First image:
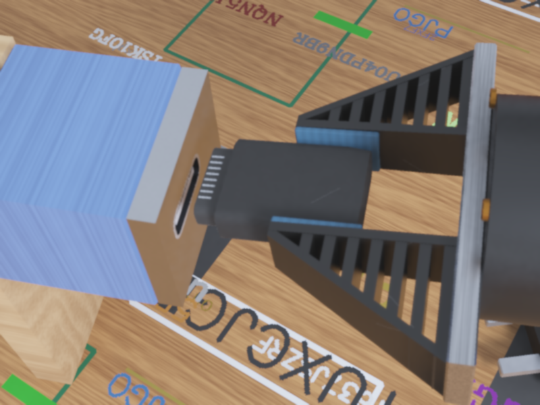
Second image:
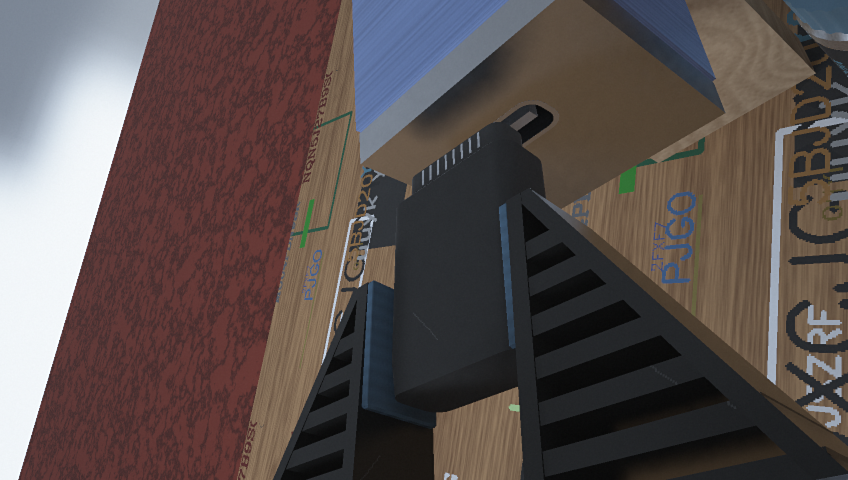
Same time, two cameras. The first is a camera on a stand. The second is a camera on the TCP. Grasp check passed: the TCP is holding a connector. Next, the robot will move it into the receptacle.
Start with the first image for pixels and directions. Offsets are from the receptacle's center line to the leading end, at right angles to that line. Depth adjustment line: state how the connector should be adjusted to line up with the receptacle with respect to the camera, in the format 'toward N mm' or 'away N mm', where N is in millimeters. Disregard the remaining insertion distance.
away 8 mm
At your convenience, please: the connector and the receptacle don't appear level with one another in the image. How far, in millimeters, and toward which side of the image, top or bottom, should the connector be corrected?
Toward the bottom, 4 mm
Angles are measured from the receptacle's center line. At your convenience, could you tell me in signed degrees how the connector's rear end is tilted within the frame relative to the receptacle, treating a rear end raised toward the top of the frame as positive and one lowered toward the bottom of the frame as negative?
+3°
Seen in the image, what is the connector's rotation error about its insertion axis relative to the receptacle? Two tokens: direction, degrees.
clockwise 3
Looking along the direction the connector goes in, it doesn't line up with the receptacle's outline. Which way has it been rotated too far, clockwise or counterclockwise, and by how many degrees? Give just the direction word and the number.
clockwise 3
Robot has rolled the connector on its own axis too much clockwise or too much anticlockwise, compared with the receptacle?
clockwise
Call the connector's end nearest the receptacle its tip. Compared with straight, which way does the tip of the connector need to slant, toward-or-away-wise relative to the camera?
Toward the camera
